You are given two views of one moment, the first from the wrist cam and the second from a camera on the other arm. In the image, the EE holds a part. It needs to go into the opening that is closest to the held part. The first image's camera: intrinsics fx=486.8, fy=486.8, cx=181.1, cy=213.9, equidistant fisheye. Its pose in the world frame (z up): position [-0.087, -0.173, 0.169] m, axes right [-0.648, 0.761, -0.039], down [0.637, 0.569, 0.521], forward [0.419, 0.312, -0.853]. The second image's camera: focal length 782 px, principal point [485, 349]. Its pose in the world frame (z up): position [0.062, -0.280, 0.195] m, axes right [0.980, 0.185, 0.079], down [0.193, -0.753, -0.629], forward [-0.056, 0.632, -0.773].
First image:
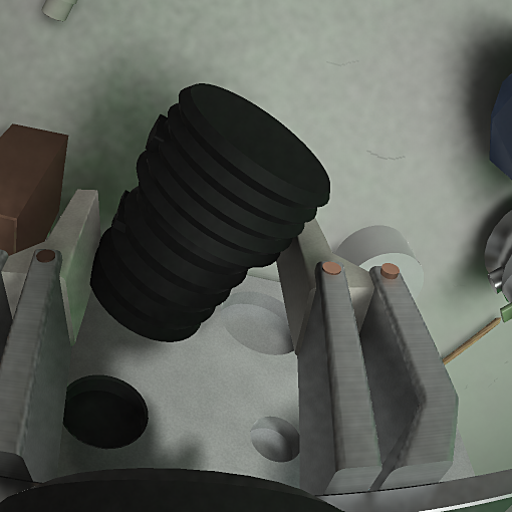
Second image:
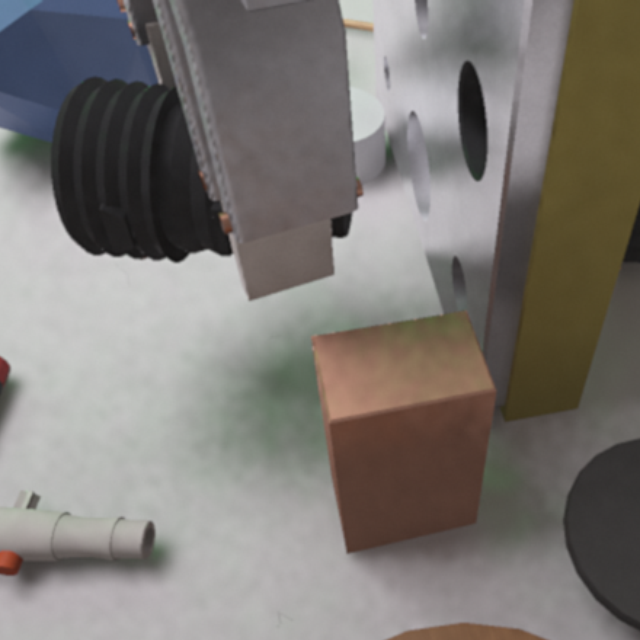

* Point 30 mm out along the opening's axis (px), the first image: [118, 354]
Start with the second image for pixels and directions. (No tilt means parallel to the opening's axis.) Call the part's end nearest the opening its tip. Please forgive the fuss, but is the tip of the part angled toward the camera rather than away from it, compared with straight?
Yes
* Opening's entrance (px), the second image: [471, 122]
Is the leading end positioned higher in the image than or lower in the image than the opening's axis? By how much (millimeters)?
14.9 mm lower
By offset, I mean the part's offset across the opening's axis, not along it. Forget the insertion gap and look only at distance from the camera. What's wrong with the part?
Too far from the camera.
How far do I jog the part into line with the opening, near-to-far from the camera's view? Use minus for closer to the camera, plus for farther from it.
-14.7 mm
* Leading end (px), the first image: [135, 303]
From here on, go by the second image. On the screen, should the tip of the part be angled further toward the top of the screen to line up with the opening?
Yes
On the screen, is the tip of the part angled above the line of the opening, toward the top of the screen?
No
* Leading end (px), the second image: [349, 193]
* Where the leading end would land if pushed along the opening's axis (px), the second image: [464, 180]
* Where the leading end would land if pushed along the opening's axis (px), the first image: [118, 366]
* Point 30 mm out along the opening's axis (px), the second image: [357, 133]
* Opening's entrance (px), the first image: [103, 410]
